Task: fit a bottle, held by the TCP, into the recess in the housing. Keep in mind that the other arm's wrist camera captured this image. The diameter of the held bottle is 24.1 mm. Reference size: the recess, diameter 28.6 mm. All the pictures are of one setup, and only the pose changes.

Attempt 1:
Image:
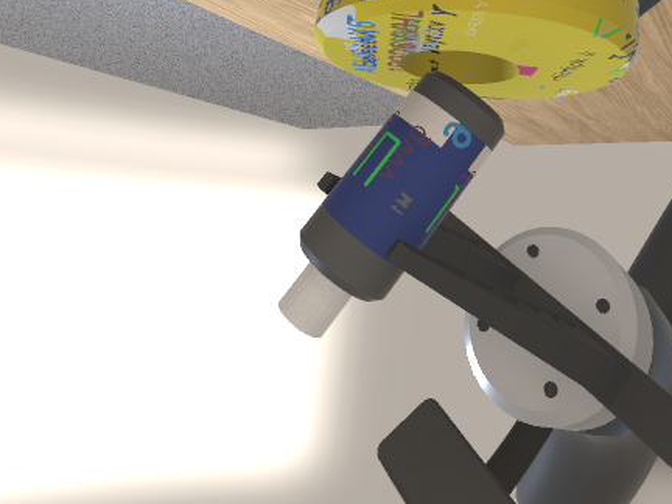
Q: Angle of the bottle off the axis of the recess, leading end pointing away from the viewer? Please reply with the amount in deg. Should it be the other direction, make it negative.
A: -4
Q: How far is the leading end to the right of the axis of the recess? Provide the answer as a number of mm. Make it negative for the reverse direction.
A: 3

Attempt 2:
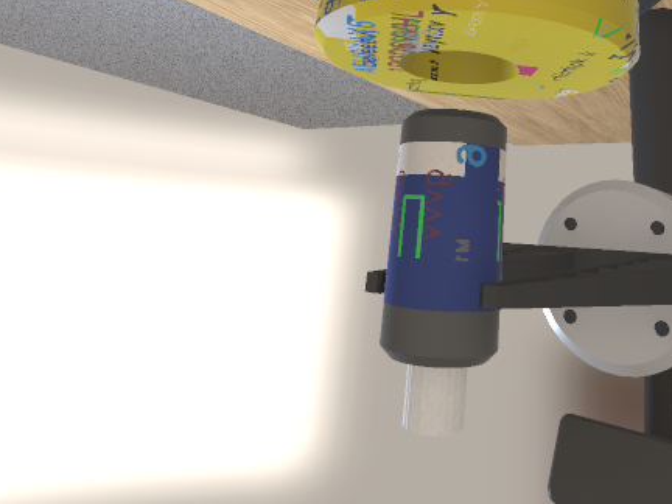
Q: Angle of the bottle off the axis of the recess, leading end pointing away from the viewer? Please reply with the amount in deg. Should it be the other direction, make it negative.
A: 0
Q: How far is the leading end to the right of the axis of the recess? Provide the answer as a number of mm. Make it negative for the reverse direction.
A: 0

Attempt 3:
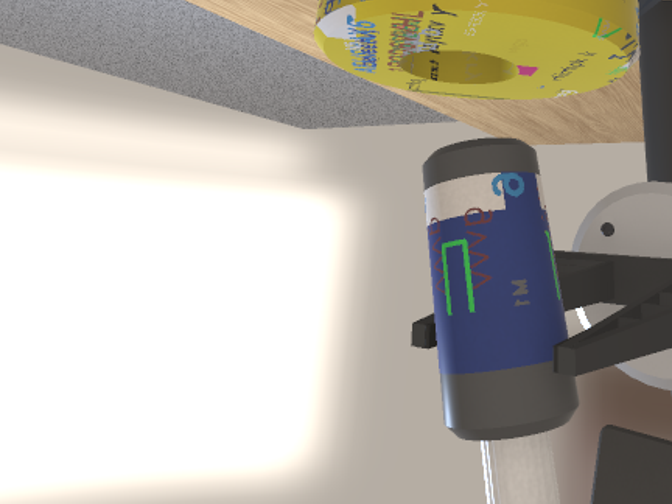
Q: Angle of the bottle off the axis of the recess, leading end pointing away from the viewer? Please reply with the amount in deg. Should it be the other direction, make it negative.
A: 7
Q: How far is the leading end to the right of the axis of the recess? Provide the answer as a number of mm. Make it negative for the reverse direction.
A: 5

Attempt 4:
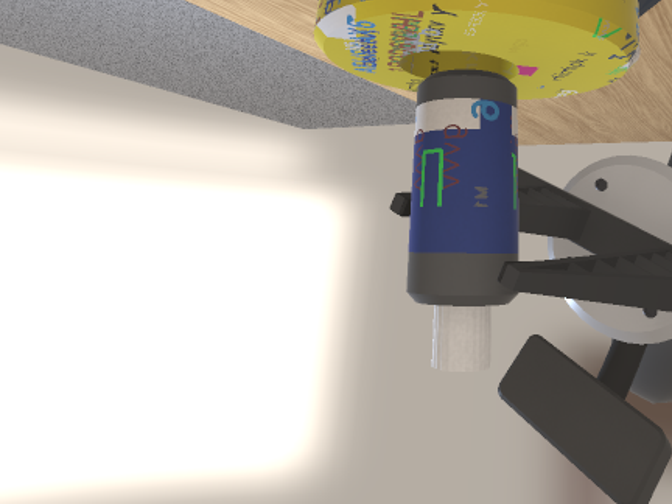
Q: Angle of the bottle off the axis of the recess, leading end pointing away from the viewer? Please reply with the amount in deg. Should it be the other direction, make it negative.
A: 2
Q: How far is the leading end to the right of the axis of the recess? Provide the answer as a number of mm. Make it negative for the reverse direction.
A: 2

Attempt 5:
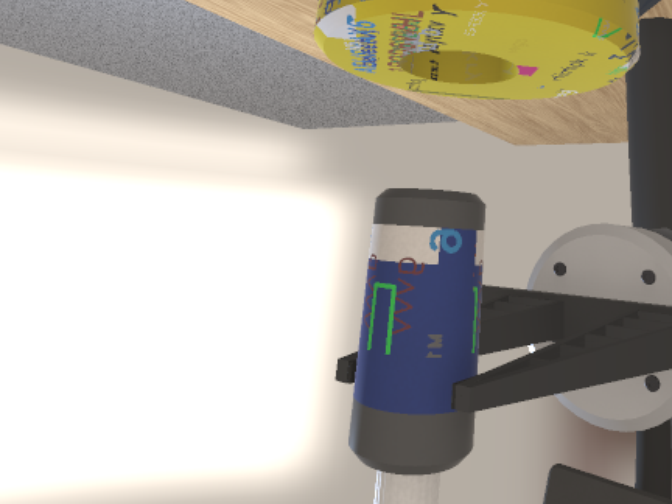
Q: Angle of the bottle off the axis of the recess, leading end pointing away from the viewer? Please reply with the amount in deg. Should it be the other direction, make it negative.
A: 0
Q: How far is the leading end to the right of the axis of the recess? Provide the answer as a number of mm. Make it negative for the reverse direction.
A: -4

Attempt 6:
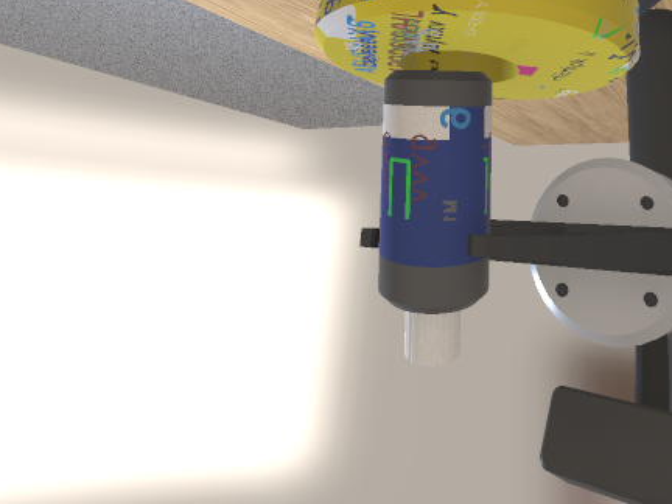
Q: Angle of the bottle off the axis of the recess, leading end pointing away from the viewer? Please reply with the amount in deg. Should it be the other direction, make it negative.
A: -14
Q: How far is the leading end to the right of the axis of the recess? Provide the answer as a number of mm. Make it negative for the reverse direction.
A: -5

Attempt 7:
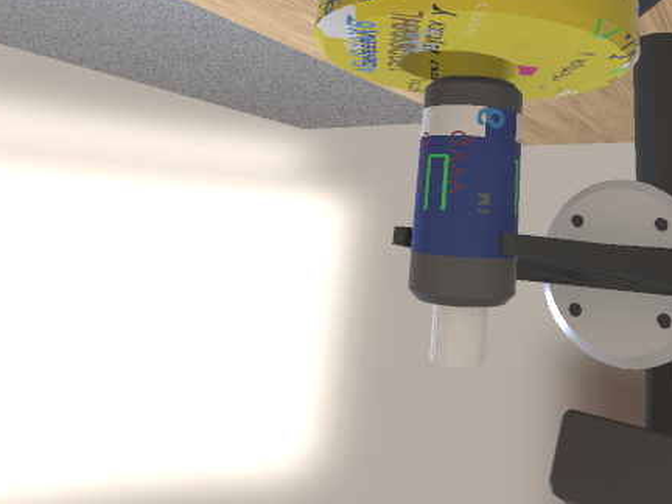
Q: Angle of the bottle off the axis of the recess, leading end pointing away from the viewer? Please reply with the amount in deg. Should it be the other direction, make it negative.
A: -2
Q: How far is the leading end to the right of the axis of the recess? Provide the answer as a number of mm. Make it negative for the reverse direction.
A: 4

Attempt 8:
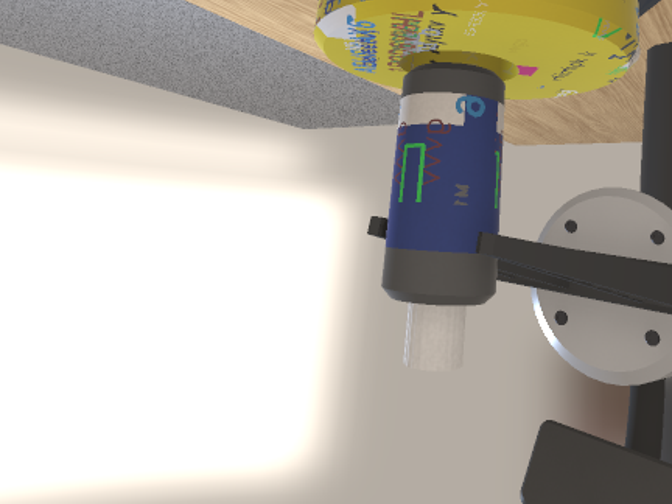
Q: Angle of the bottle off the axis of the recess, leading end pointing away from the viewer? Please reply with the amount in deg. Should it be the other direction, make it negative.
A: 0
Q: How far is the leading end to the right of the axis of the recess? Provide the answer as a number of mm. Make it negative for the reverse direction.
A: -1
